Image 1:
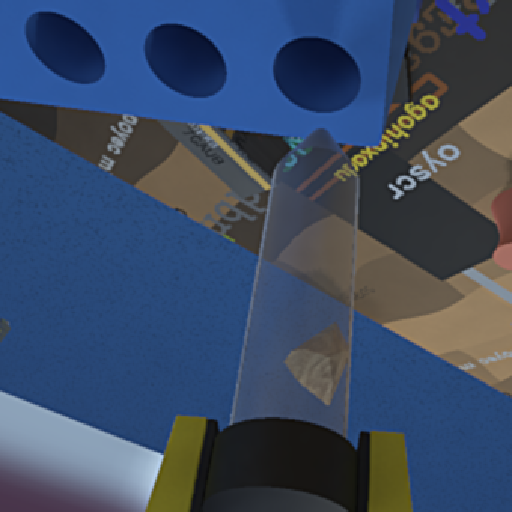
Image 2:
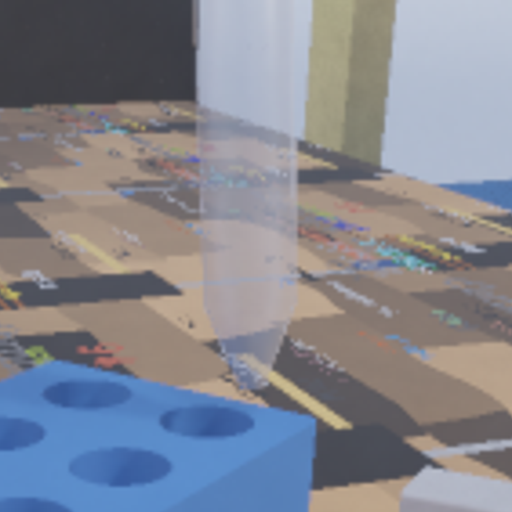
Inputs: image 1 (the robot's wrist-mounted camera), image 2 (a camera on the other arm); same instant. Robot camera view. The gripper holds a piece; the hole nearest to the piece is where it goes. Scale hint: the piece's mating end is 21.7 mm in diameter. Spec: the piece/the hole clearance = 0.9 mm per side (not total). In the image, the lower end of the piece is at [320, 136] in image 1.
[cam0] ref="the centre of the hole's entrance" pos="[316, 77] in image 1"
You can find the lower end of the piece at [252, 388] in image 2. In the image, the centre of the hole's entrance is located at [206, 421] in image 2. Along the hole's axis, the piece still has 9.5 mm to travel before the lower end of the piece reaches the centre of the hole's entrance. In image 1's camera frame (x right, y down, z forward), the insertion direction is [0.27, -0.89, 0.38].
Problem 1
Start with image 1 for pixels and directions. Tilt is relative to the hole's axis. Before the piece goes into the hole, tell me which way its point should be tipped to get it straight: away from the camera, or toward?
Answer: Toward
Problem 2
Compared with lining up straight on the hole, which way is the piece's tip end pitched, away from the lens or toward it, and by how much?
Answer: Away from the lens, 13°
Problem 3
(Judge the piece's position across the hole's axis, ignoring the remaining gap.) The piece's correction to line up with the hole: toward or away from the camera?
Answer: Toward
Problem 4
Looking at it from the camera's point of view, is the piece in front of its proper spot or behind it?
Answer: behind
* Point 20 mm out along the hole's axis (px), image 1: [297, 134]
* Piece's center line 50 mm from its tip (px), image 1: [305, 273]
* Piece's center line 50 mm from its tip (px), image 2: [247, 164]
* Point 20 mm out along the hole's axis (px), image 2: [209, 340]
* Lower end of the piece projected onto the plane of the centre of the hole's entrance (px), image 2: [250, 426]
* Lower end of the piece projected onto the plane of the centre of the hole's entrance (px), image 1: [328, 110]
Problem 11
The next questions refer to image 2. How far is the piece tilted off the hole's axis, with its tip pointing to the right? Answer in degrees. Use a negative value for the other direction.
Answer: 4
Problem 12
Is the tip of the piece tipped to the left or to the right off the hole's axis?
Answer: Right
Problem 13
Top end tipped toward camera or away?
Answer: away
